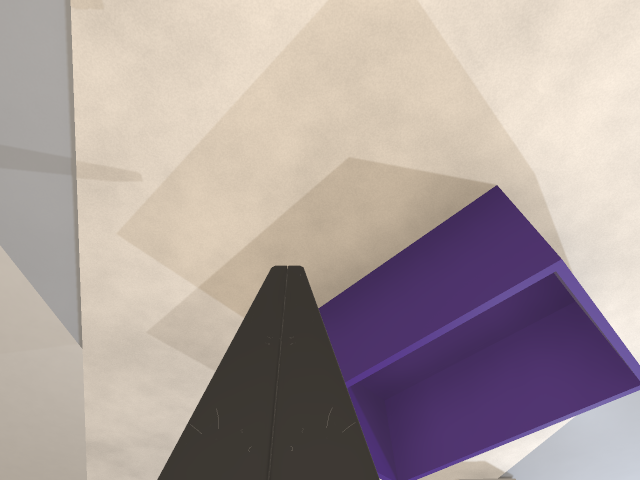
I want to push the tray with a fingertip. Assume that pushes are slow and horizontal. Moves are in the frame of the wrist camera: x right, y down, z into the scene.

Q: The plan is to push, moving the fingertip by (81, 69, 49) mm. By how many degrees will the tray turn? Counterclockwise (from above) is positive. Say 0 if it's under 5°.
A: 0
